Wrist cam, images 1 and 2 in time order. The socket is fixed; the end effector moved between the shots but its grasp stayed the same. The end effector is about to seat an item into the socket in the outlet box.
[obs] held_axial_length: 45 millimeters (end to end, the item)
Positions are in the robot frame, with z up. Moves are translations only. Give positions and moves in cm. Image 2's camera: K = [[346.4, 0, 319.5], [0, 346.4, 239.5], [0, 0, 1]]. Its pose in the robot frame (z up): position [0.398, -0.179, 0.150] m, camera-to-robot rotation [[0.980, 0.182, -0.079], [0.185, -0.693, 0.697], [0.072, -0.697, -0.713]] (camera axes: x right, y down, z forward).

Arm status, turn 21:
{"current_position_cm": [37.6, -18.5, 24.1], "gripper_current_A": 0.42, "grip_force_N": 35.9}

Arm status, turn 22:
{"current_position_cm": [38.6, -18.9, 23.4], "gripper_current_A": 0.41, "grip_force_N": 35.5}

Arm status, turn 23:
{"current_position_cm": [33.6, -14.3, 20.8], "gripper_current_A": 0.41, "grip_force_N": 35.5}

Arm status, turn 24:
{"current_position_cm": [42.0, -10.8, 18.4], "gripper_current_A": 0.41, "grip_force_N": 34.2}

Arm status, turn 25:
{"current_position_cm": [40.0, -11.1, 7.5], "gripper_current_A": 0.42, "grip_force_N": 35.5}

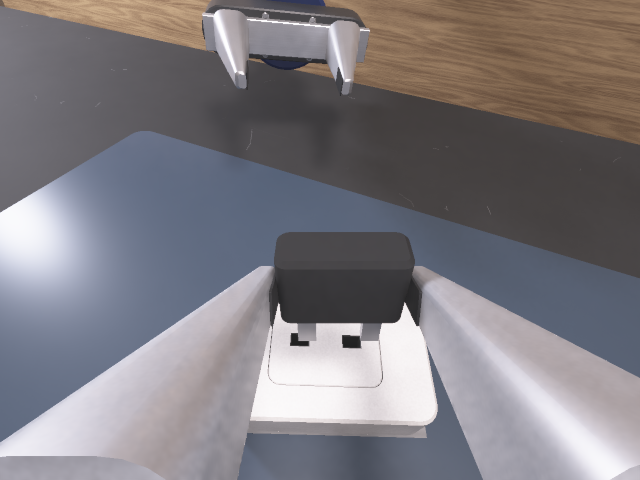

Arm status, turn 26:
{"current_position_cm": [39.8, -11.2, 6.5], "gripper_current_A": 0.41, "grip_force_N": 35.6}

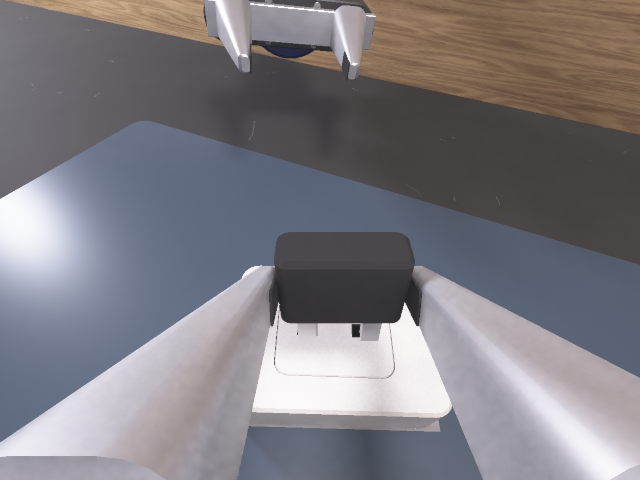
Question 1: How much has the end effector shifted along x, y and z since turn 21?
[2.2, 7.3, -17.6]

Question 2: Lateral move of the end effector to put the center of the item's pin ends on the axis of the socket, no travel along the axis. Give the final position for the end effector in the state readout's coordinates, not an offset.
[39.7, -10.4, 6.6]
